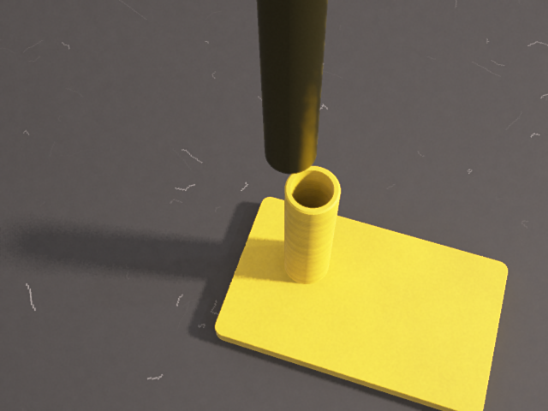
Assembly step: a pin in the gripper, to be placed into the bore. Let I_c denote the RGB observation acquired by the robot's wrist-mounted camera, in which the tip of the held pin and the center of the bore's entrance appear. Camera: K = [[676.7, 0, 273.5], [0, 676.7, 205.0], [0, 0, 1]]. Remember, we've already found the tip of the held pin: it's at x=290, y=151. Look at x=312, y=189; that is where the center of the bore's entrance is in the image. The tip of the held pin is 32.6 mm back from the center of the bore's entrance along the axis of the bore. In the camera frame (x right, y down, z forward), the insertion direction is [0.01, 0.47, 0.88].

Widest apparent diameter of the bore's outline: 44 px
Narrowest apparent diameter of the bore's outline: 38 px
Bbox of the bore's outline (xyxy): [290, 170, 334, 208]
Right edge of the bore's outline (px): x=334, y=190
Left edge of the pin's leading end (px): x=264, y=150
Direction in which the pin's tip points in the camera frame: [0.02, 0.47, 0.88]
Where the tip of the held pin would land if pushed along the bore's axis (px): x=289, y=232

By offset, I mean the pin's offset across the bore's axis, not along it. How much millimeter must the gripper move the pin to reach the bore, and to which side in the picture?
4.7 mm to the right

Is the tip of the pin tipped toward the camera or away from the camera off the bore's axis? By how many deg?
0°

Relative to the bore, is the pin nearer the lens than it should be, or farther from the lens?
Nearer

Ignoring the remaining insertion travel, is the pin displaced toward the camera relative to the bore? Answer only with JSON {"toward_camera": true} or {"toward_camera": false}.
{"toward_camera": true}

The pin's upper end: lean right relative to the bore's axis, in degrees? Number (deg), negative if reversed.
0
